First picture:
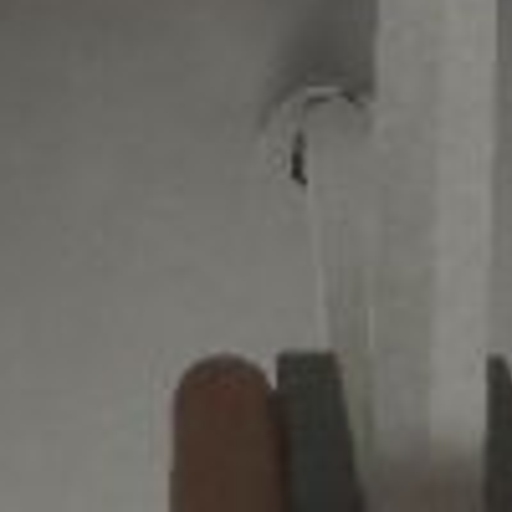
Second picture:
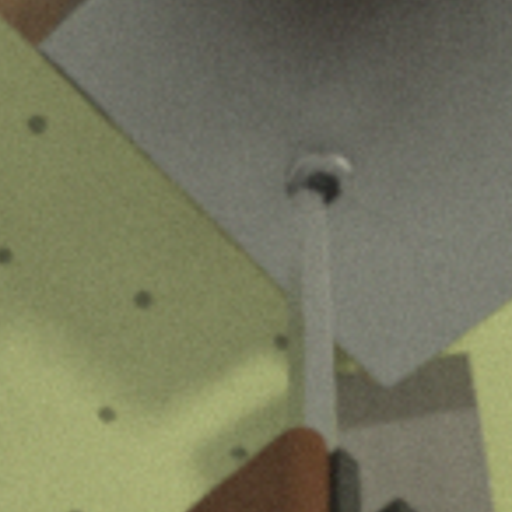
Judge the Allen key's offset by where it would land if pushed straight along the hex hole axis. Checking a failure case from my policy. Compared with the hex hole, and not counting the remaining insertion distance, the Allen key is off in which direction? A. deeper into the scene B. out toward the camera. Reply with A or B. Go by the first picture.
B
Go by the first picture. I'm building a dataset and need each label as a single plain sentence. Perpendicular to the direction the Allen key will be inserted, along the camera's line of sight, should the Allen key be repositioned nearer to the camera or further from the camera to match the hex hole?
It should be repositioned further from the camera.
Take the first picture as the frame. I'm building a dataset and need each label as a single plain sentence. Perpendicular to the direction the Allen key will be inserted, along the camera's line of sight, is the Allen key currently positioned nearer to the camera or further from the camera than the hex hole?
It is positioned nearer to the camera.
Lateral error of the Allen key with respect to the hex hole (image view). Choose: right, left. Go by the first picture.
Right
